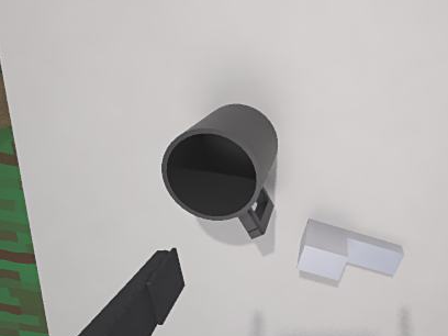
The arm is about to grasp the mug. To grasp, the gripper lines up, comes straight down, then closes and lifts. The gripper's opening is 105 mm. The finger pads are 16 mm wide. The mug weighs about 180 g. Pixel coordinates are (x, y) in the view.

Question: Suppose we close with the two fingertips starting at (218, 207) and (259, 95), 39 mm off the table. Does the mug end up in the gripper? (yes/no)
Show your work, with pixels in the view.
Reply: Way in: clear.
The fingers overlap it by 47 mm from their tips.
Width at the pads: 68 mm
Once gripped, the pads press on it head-on.
Weight: about 180 g
Center of mass: (233, 161), 5 mm horizontally from the middle of where it's gripped
The pads can hold that.
Answer: yes
